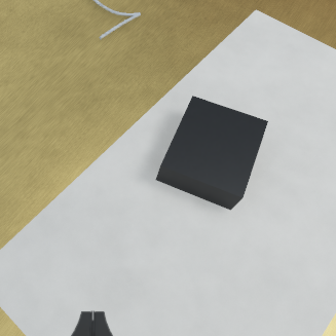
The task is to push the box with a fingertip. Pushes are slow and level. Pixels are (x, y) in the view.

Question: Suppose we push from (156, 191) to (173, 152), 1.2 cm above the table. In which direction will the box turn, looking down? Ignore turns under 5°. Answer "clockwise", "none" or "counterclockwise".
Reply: clockwise
